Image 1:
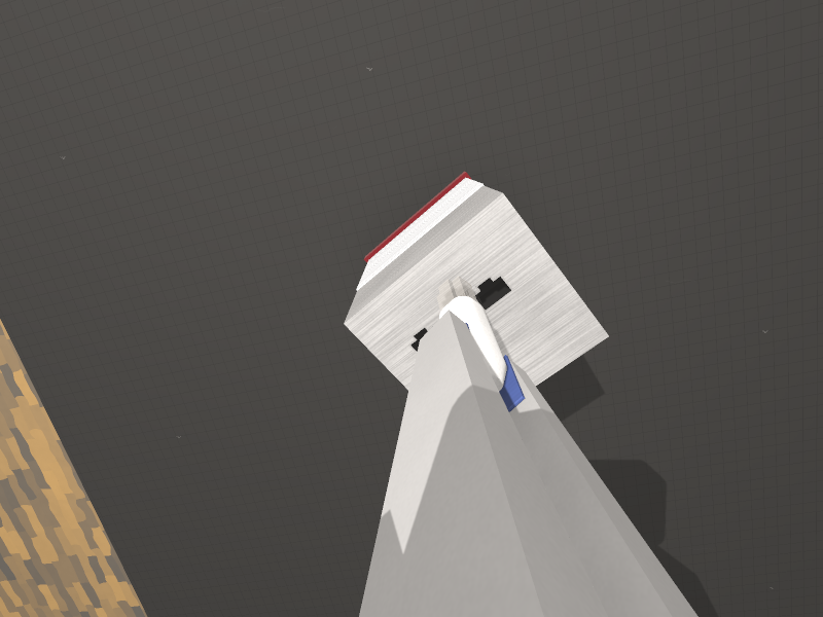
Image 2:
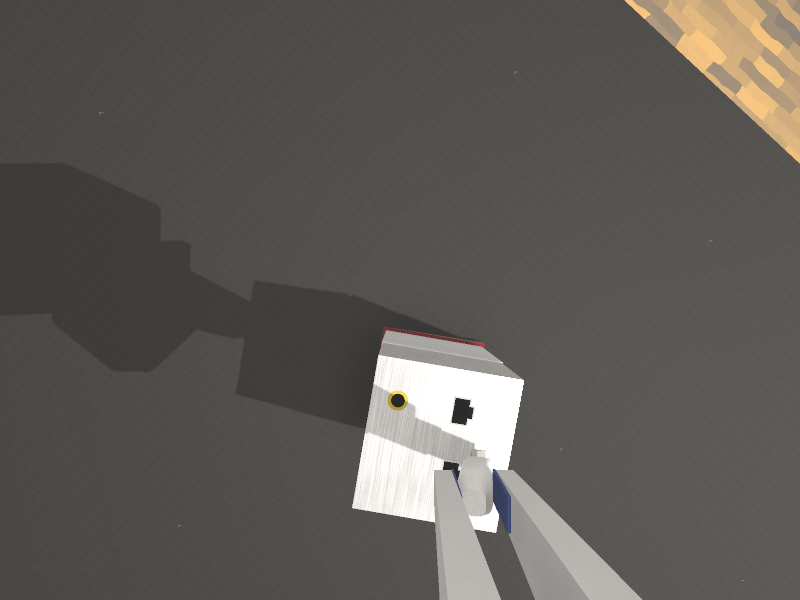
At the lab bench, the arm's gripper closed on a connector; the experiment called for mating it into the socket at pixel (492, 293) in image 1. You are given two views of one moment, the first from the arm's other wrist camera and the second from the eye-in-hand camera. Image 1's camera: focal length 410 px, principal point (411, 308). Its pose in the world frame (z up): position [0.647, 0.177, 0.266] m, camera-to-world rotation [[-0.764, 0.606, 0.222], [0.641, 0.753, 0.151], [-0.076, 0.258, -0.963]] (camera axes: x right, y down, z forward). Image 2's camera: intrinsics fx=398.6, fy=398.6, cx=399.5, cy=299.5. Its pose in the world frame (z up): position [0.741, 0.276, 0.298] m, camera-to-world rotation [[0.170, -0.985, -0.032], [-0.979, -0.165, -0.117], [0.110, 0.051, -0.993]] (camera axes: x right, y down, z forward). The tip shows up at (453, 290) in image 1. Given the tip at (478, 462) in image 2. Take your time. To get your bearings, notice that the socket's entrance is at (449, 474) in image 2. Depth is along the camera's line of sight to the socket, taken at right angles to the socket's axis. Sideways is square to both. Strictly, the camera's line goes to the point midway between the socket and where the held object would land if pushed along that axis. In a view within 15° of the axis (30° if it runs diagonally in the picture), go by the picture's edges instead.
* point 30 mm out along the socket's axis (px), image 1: (510, 323)
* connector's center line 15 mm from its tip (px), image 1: (461, 314)
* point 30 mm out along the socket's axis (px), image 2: (458, 508)
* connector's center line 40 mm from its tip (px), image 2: (474, 493)
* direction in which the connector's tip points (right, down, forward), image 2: [0.23, 0.10, 0.97]
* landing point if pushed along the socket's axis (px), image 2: (477, 458)
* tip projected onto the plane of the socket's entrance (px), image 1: (452, 287)
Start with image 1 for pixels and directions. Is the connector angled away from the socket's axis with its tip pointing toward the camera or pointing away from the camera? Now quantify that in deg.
toward, 15.1 deg
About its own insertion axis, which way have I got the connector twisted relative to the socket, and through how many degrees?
Counterclockwise, through 9.8 degrees.
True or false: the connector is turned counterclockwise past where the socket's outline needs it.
True
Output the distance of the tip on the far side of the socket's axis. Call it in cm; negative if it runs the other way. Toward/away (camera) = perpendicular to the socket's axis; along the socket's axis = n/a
-0.90
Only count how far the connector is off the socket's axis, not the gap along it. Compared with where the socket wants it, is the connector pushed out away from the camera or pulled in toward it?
Pulled in
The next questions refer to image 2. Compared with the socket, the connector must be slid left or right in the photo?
Left
